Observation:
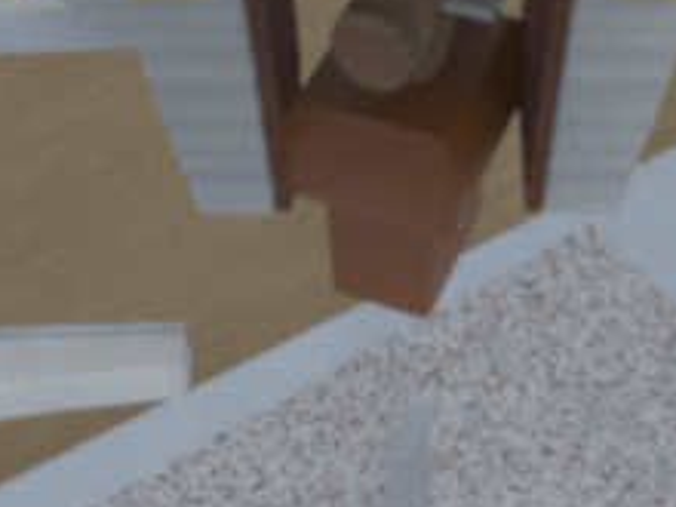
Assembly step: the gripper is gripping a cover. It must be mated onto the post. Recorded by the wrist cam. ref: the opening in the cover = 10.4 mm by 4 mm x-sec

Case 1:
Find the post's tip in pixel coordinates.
(408, 435)
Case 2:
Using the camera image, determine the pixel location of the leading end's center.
(408, 250)
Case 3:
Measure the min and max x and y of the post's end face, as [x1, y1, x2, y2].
[386, 408, 430, 464]
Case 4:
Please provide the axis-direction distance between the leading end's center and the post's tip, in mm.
38.8 mm
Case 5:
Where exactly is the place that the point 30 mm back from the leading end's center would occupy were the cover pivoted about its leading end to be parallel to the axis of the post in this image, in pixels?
(406, 17)
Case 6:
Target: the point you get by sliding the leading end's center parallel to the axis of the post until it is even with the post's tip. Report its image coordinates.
(410, 436)
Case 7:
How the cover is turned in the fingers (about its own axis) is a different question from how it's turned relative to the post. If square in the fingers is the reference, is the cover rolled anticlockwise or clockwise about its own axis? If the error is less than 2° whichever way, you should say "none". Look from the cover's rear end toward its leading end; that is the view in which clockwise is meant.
Clockwise
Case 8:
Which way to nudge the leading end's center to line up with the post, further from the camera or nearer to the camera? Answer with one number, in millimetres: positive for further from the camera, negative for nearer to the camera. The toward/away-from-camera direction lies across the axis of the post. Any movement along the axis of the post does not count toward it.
0.1
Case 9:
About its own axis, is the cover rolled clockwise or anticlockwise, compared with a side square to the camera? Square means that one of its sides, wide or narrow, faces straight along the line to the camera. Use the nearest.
Clockwise
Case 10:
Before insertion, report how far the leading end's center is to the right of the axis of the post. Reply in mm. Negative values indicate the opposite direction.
0.2
